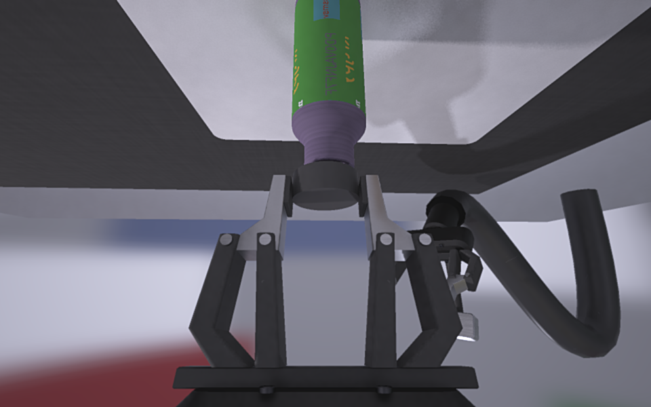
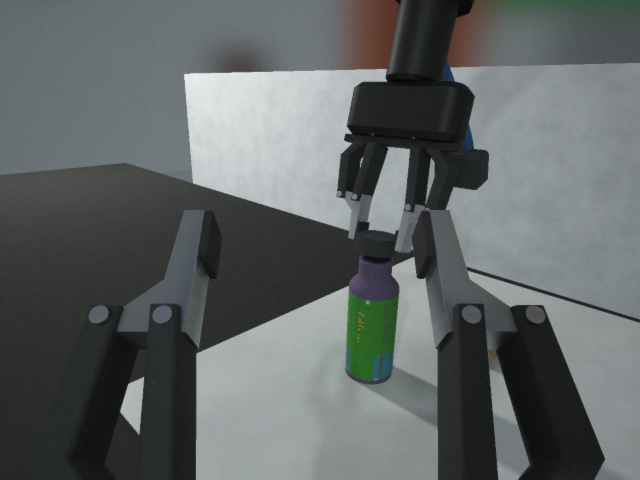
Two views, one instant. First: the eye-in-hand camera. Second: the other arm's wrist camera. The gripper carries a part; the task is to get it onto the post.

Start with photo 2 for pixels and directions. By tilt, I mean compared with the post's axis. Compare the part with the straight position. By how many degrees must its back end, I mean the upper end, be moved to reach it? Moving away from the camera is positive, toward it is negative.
-4°
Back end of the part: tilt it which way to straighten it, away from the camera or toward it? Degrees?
Toward the camera, 4°
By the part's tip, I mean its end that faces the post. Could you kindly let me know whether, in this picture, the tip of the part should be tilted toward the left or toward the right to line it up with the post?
The tip should be tilted toward the right.
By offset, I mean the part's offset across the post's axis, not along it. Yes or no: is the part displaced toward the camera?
No
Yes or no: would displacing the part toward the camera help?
Yes
